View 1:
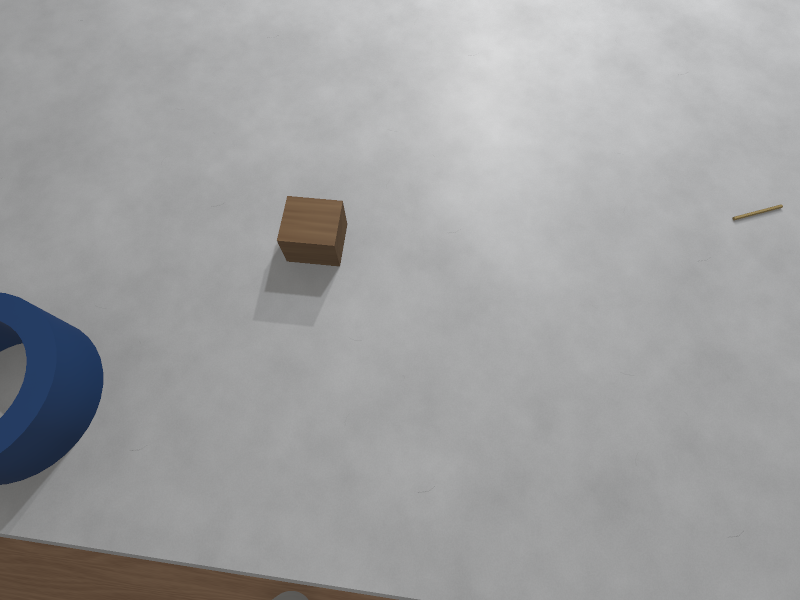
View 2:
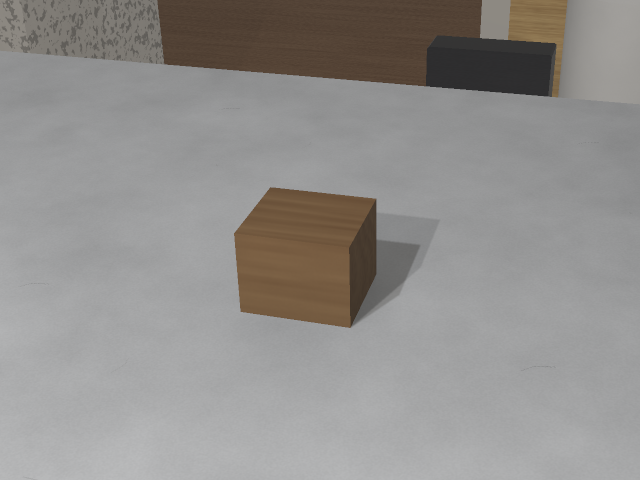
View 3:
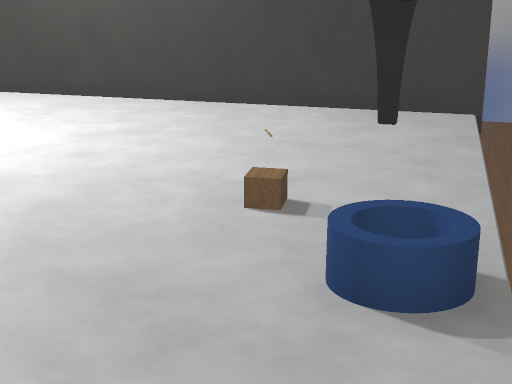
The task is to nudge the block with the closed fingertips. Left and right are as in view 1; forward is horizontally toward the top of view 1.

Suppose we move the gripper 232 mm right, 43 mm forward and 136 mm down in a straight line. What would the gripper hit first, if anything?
The table
